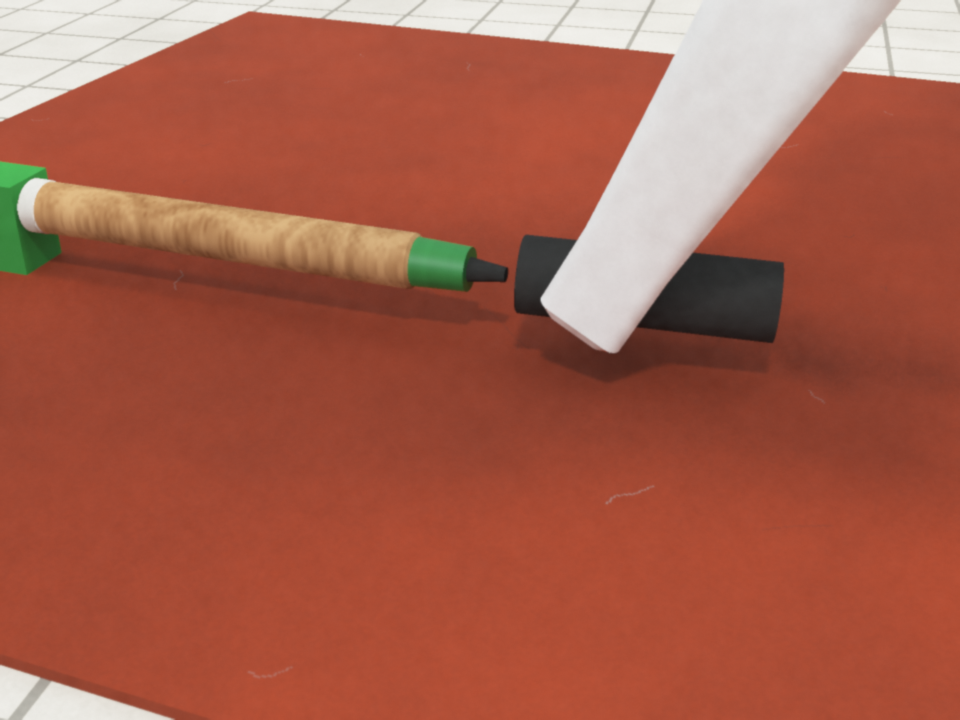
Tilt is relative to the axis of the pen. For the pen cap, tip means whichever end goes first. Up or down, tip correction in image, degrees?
Up 1.9°
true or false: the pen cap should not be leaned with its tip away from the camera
false
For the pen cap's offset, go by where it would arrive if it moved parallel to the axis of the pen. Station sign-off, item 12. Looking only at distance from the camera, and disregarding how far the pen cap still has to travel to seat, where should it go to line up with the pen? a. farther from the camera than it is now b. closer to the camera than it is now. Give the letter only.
a
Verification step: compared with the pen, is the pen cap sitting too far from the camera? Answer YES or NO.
NO
